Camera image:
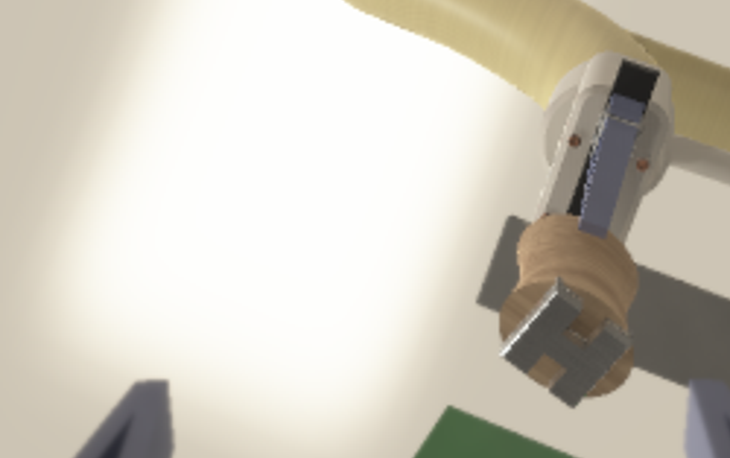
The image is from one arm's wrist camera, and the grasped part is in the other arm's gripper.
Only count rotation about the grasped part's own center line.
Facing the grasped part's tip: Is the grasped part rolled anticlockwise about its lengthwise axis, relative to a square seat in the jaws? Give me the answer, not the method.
No

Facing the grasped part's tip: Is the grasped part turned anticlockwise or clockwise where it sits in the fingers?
Clockwise

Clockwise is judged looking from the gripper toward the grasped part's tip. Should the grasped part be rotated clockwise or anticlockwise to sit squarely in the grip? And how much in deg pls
19 degrees clockwise

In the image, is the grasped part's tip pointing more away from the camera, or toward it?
Toward

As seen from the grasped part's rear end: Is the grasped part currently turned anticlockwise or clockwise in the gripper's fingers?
Anticlockwise
